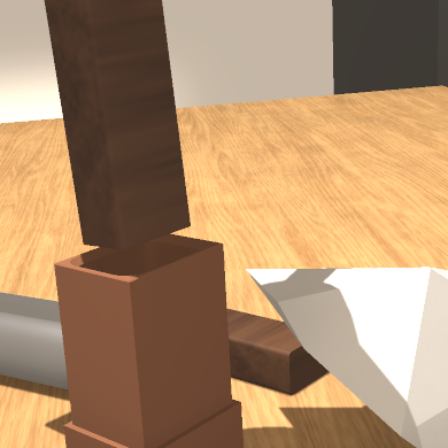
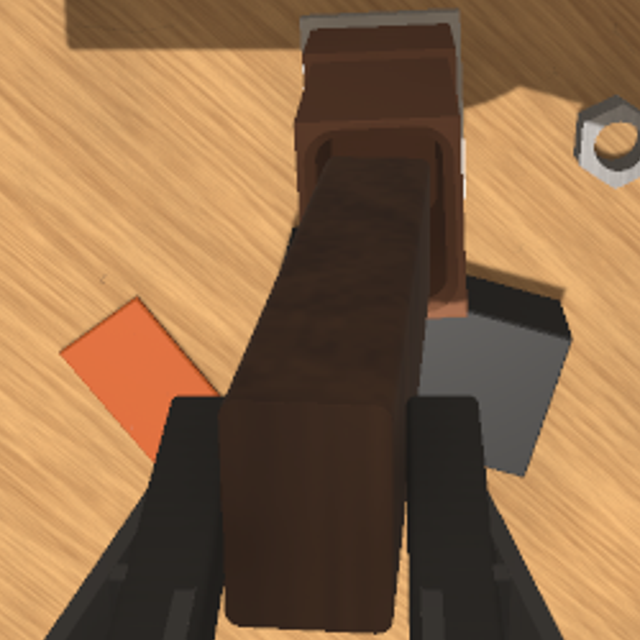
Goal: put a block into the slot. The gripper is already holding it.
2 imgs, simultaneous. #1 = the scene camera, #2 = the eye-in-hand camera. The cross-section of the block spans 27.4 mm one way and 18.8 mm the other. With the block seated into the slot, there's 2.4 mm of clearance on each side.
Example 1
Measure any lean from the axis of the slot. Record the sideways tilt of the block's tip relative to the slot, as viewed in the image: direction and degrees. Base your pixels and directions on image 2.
Right, 4°
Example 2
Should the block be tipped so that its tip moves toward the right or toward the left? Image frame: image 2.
Its tip should move toward the left.
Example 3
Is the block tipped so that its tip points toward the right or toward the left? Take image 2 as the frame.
Its tip points toward the right.
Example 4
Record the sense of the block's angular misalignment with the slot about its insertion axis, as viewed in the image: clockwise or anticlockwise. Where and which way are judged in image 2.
clockwise
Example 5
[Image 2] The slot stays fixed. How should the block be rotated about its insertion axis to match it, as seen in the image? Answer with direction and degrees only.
counterclockwise 3 degrees
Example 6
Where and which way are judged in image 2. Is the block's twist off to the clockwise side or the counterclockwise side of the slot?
clockwise
